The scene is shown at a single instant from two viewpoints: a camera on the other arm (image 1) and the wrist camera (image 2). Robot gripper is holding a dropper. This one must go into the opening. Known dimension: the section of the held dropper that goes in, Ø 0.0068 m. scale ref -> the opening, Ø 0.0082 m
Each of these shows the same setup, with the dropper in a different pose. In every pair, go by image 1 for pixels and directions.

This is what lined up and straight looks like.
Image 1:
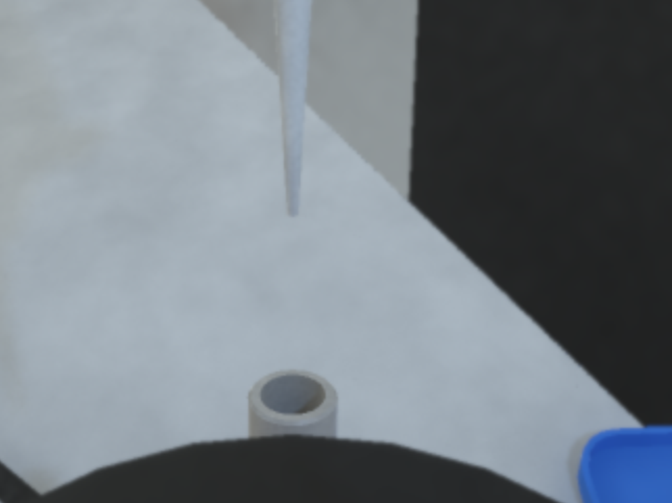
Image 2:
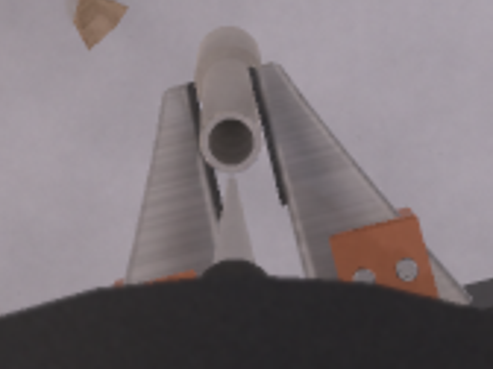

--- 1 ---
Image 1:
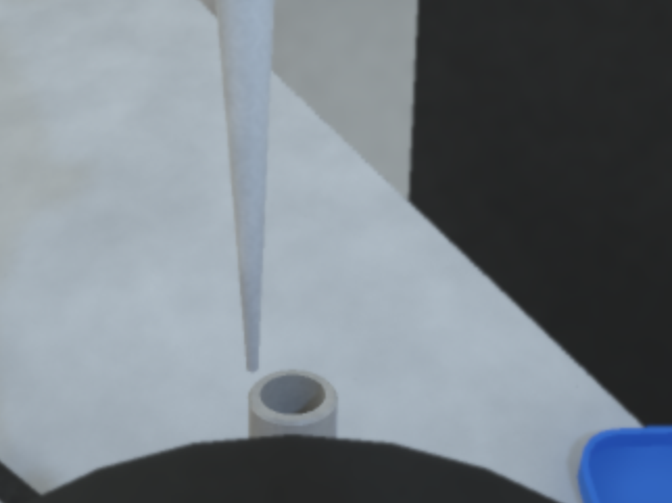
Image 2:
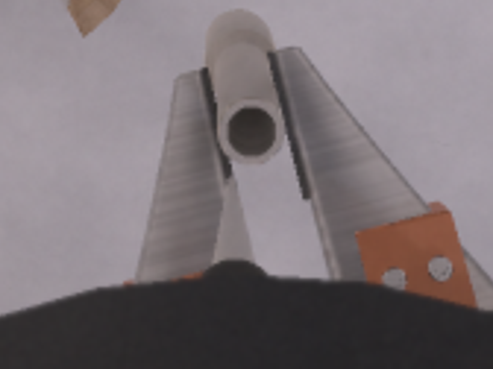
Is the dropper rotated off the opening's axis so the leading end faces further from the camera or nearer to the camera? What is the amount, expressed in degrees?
1° nearer

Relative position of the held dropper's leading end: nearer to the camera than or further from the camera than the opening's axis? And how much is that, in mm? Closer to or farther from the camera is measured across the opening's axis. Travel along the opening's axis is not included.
5 mm nearer

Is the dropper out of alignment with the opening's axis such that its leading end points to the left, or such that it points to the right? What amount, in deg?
1° right

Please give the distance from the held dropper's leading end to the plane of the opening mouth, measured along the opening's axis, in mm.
7

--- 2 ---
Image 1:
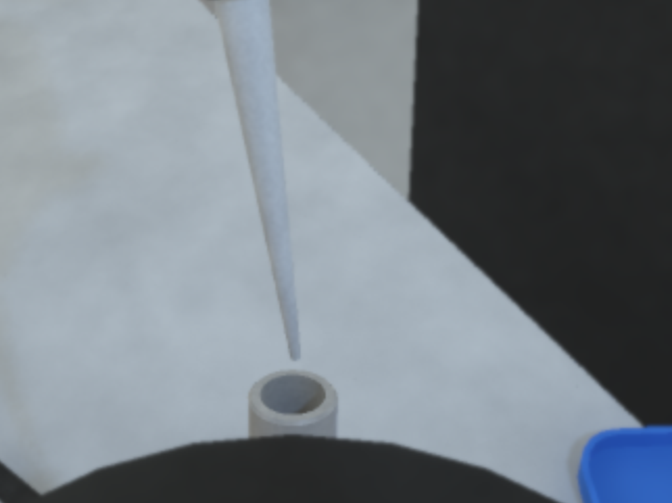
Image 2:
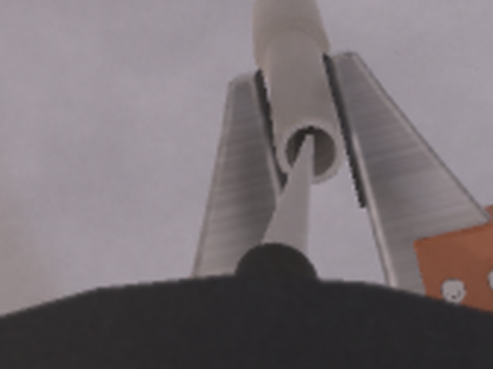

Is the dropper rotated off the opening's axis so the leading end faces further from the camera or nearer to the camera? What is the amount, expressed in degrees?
3° nearer

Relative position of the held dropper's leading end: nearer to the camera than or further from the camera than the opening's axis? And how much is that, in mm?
3 mm further

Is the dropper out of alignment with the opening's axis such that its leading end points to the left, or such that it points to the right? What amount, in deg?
8° right

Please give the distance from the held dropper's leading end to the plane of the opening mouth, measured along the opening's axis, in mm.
3
